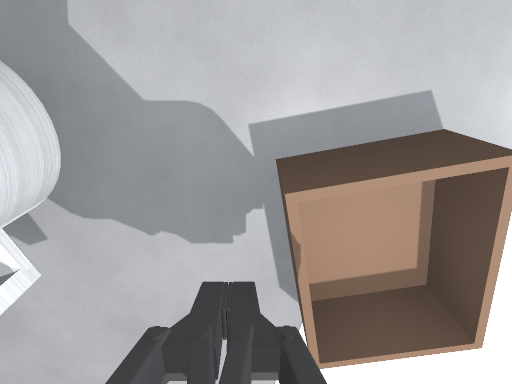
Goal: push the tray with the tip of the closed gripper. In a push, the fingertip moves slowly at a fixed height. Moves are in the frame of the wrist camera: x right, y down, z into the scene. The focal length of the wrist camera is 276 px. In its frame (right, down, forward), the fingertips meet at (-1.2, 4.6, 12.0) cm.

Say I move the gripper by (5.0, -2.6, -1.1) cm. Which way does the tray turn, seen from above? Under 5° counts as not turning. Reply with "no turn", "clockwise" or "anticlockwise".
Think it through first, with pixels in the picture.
The push goes from (229, 296) to (351, 242).
In the picture, it goes mostly right.
The center of mass is at (372, 246). Projected to the push's height, it's at (391, 272).
The push's line passes above the center of mass.
Pushing right, above the center of mass, turns it clockwise.
Answer: clockwise
